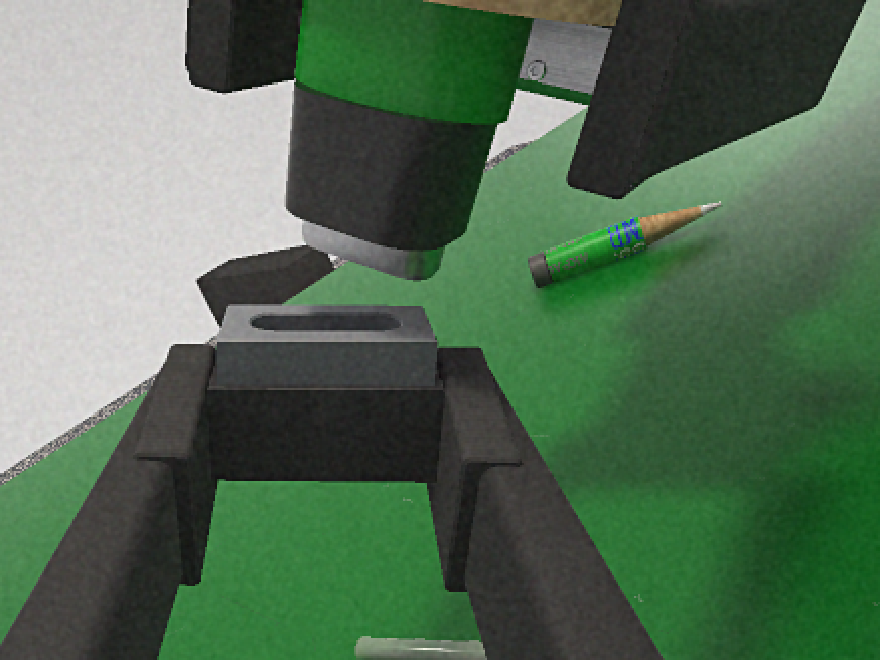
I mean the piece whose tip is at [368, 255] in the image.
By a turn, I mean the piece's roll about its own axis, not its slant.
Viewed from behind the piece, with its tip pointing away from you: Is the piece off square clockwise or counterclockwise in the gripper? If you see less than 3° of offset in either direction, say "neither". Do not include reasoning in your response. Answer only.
neither
